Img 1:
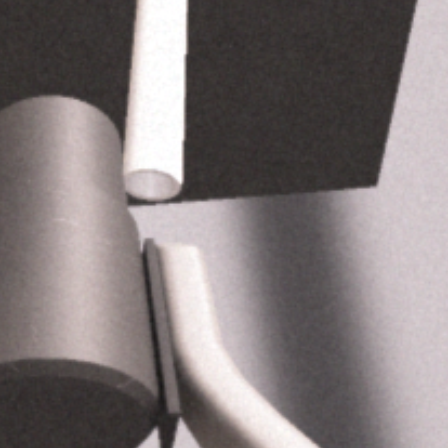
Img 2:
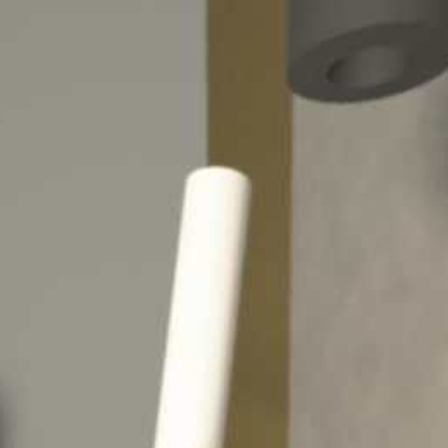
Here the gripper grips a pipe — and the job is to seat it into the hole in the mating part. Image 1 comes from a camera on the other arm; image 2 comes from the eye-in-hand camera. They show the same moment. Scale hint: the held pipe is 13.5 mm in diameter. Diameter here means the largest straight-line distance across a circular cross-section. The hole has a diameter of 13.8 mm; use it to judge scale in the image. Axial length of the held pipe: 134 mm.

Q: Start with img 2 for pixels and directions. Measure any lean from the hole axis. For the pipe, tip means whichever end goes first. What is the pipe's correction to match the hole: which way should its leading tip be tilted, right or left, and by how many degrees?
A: Left, 5 degrees

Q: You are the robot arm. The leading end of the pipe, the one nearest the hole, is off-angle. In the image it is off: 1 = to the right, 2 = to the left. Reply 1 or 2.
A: 1

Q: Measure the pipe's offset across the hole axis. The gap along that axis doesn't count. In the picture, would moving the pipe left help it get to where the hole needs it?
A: No

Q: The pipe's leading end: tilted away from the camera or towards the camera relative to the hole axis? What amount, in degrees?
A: away, 13°

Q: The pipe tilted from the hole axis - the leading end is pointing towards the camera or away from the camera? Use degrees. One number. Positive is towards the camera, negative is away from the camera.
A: -13

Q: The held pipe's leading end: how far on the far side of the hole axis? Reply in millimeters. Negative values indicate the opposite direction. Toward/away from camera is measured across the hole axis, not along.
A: 17

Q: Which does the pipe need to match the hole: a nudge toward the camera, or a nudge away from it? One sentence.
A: It needs a nudge toward the camera.
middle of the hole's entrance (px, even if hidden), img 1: (50, 149)
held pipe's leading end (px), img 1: (151, 184)
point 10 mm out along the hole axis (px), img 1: (51, 114)
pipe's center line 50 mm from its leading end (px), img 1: (160, 27)
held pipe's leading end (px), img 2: (218, 185)
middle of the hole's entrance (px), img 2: (369, 68)
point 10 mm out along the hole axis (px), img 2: (368, 131)
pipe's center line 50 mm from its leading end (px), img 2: (191, 419)
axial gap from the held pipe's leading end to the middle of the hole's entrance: 12 mm
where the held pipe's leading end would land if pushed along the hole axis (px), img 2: (218, 125)
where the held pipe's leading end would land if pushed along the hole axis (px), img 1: (157, 226)

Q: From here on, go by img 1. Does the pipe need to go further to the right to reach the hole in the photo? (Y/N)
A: N

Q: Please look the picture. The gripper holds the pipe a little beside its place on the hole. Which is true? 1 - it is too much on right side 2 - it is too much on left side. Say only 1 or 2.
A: 1
